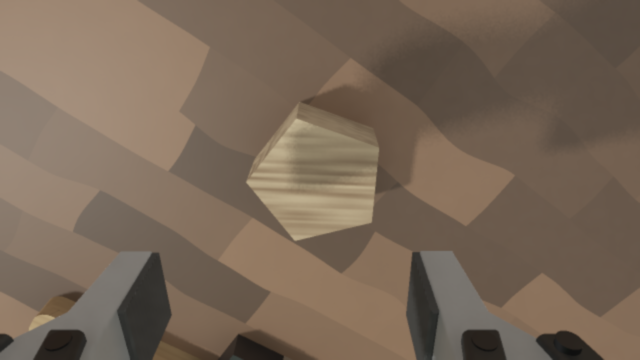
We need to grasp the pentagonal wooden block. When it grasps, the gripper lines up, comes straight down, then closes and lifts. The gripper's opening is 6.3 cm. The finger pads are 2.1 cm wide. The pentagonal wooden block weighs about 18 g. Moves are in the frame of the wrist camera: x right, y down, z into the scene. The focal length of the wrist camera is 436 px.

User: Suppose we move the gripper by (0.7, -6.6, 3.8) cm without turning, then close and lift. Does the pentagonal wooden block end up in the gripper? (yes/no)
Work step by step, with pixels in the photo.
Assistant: Open fingertips: (225, 69) and (407, 67)
Their height above the table: 0.4 cm
Way in: clear.
Between the pads: nothing. They close 0.3 cm to the side of it.
Answer: no

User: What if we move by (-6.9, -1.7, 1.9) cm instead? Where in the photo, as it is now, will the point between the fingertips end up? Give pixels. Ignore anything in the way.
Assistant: (62, 211)

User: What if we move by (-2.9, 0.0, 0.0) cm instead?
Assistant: (175, 284)
